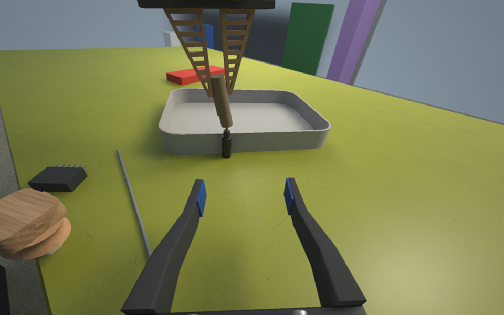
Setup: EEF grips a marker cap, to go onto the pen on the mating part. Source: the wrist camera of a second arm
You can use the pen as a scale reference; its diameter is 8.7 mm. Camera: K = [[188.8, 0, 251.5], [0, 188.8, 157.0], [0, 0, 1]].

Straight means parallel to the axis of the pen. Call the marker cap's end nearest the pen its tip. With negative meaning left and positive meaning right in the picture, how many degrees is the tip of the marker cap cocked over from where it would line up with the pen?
11°
